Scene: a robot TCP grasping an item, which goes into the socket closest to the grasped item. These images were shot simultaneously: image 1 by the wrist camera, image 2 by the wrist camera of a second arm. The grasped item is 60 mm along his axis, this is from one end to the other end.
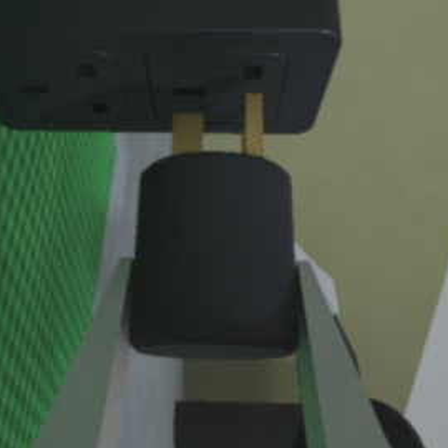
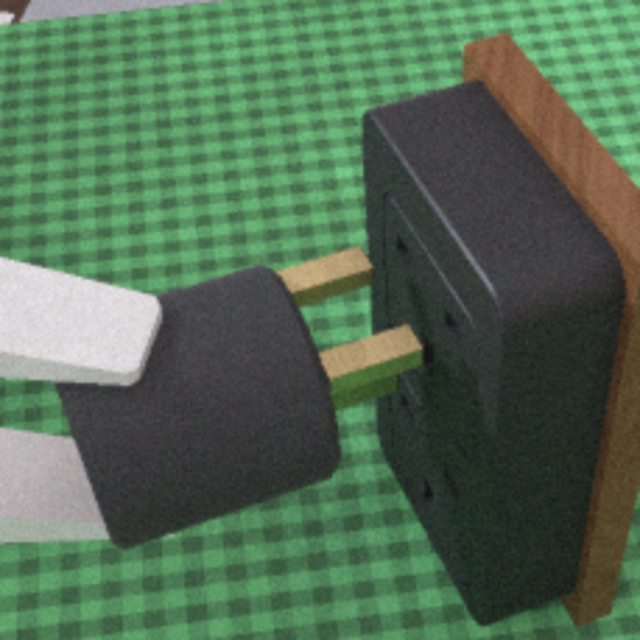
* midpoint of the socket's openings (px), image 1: (216, 92)
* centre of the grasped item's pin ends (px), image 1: (215, 115)
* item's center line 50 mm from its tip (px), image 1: (213, 306)
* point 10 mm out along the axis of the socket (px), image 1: (215, 124)
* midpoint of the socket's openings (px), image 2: (428, 328)
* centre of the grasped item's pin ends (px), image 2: (394, 340)
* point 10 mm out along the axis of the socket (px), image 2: (378, 344)
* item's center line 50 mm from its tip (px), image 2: (132, 425)
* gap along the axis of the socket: 7.1 mm
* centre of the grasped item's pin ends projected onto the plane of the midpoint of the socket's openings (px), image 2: (429, 329)
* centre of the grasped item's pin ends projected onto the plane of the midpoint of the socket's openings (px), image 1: (216, 92)
